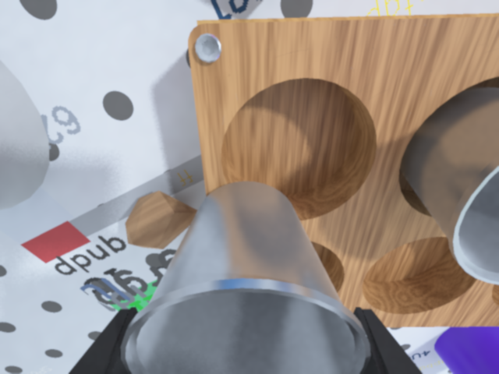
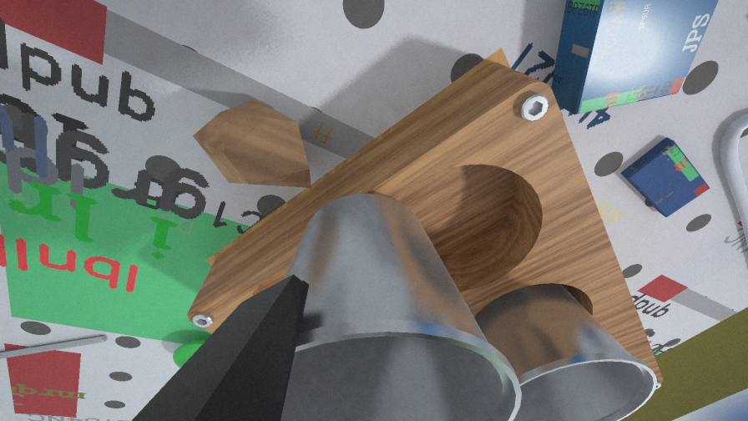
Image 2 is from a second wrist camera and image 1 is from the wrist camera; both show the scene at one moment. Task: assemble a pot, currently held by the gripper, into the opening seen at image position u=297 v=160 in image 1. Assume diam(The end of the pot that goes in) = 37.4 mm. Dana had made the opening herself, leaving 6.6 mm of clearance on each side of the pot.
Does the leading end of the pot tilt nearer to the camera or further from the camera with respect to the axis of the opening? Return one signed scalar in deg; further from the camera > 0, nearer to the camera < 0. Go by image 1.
0

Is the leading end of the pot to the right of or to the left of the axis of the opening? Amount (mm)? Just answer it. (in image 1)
21.0 mm left

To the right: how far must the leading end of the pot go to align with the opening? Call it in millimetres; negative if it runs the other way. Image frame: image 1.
21.0

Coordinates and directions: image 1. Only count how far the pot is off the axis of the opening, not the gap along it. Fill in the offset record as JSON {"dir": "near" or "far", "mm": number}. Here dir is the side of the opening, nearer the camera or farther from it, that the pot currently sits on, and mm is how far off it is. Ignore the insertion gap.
{"dir": "far", "mm": 22.7}

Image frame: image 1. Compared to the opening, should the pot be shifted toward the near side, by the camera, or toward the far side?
Toward the near side, 22.7 mm.
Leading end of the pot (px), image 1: (246, 224)
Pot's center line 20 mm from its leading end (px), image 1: (246, 264)
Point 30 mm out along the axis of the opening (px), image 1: (318, 214)
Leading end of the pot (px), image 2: (364, 245)
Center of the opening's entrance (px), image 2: (461, 237)
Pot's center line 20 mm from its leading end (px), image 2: (366, 295)
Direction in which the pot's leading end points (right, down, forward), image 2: [-0.06, -0.55, 0.83]
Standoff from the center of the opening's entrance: 1.3 mm
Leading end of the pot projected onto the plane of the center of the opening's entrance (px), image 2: (364, 243)
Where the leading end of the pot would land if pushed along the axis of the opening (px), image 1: (246, 222)

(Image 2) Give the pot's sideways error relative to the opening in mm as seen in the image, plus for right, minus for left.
-30.0 mm
